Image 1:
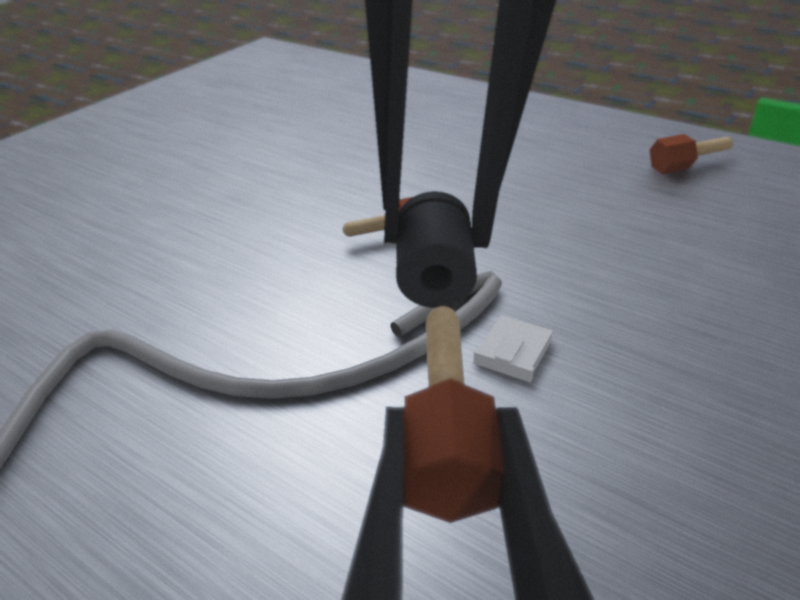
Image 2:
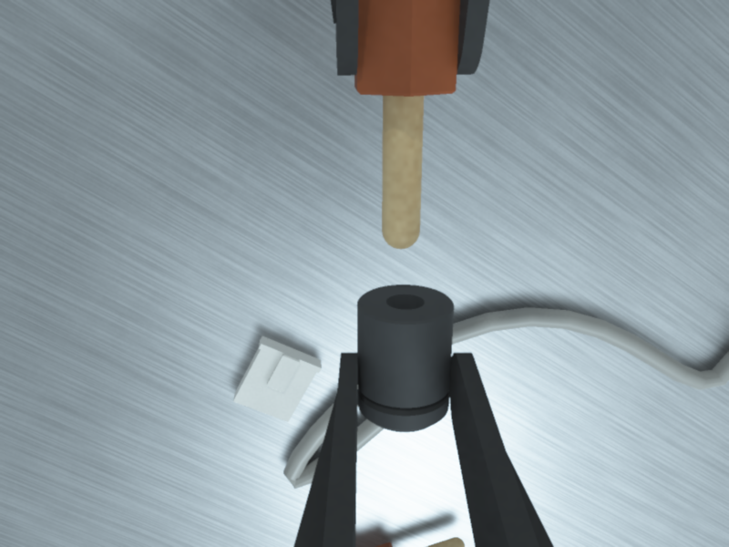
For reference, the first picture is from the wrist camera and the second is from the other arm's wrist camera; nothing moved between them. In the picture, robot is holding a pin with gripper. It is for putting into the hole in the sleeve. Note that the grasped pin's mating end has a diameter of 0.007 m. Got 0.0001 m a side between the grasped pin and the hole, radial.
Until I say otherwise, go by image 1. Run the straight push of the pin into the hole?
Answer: No. Move the pin 0.8 mm left and 1.4 mm closer to the camera. Then guide it straight in.
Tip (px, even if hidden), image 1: [442, 312]
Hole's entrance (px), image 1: [436, 278]
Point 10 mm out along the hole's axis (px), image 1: [437, 306]
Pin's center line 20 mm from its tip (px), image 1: [446, 380]
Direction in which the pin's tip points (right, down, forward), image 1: [0.01, -0.64, 0.77]
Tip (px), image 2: [400, 247]
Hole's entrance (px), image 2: [405, 301]
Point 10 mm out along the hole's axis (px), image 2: [406, 251]
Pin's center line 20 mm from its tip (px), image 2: [402, 138]
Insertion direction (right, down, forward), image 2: [0.00, 0.93, 0.36]
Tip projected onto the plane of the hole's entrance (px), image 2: [399, 298]
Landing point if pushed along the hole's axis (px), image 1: [440, 282]
